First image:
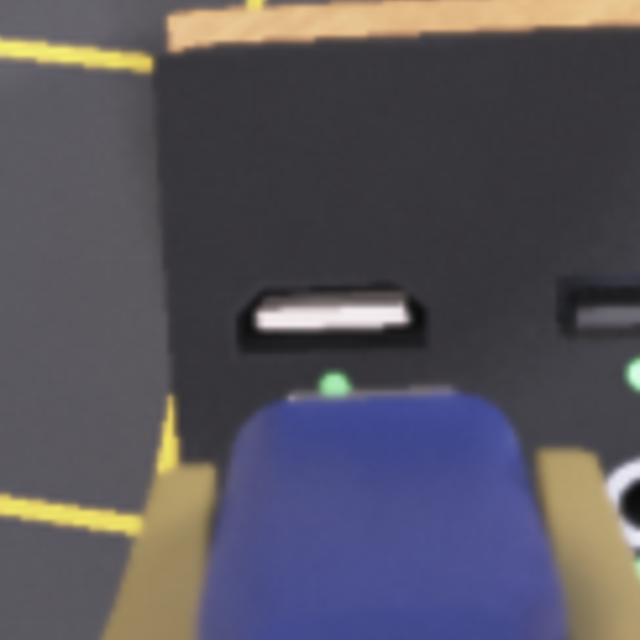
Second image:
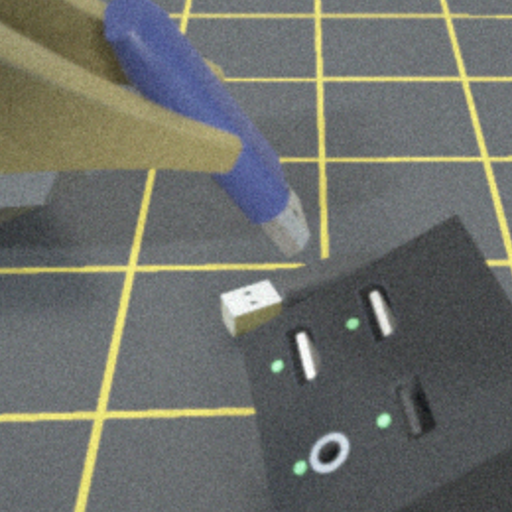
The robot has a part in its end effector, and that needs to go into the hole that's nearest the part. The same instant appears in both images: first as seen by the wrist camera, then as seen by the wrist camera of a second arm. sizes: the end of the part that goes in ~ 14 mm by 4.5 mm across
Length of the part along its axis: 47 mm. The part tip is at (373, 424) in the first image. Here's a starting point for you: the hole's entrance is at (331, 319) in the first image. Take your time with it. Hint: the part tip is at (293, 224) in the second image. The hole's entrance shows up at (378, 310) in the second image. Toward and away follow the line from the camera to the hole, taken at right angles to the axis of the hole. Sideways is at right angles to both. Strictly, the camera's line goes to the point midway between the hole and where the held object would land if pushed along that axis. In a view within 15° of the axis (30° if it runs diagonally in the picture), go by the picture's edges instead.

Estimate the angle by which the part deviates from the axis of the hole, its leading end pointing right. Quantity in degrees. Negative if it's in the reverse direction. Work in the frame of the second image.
2
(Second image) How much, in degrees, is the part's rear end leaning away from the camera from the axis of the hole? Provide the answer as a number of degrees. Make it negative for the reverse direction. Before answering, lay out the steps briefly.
Leading end at (293, 224)
30 mm back along its center line: (191, 98)
If it were straight, that would be at (195, 92)
The difference has a component of 3.1 px towards the camera
At about 3.15 px/mm, that's 3.1 / 3.15 = 1.0 mm
Its rear end leans asin(1.0 / 30) = 2° that way, so its leading end points away from the camera
Answer: -2
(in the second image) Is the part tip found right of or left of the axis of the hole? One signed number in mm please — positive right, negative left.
-3.1
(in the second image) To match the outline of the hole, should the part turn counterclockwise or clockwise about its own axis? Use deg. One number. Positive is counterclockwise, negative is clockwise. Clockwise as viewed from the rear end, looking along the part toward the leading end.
1
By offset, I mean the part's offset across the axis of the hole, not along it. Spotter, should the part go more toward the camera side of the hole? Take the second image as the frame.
No
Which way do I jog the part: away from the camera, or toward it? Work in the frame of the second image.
away
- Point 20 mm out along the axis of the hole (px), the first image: (316, 365)
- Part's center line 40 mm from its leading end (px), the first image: (381, 620)
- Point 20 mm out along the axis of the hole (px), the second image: (327, 238)
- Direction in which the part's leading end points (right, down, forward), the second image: [0.44, 0.69, 0.57]
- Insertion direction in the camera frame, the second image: [0.43, 0.72, 0.54]
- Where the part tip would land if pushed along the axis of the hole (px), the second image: (372, 331)
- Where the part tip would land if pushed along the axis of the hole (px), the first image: (385, 346)
